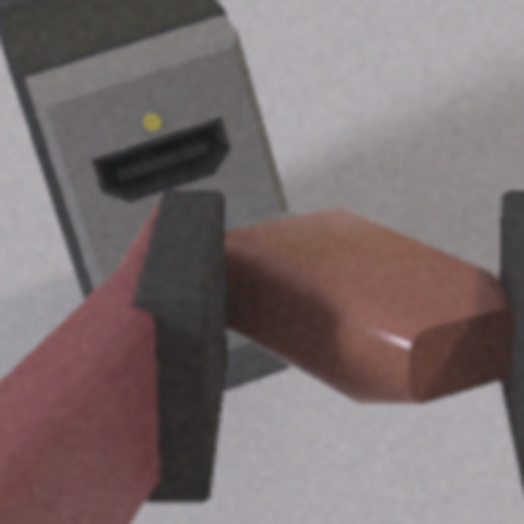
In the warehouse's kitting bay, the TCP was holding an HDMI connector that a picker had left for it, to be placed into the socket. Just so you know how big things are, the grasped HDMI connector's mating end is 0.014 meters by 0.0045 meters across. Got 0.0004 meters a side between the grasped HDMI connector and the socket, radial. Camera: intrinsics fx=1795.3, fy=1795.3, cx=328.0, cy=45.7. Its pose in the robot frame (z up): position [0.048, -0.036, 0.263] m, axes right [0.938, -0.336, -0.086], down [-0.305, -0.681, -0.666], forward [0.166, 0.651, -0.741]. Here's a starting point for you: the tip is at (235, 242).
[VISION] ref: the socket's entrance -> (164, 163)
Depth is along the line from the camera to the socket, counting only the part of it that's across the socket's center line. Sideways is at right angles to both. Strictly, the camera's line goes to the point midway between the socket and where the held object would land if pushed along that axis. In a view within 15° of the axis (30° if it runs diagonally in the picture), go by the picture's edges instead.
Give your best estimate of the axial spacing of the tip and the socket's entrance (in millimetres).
22.9 mm
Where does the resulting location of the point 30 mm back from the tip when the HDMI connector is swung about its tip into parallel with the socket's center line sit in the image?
(298, 350)
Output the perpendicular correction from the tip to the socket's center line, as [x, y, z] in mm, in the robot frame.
[-3.4, 1.7, 2.7]
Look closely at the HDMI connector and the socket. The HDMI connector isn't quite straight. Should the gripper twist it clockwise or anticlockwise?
anticlockwise
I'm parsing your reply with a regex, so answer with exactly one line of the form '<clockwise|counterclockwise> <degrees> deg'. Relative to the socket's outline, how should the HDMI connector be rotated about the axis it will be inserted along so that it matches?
counterclockwise 15 deg
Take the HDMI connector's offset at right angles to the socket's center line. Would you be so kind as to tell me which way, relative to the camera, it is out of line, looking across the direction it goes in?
Away from the camera
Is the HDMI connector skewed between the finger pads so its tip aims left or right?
Left
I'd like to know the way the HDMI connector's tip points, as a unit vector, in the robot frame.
[-0.34, 0.83, -0.44]
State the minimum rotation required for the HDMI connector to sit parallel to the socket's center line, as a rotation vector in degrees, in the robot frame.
[-4, -10, -17]
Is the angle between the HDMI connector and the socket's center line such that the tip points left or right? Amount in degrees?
Left, 19 degrees
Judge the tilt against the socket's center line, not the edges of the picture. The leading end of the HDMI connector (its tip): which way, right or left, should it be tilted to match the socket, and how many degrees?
Right, 19°
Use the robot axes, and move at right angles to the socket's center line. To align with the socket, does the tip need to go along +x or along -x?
-x
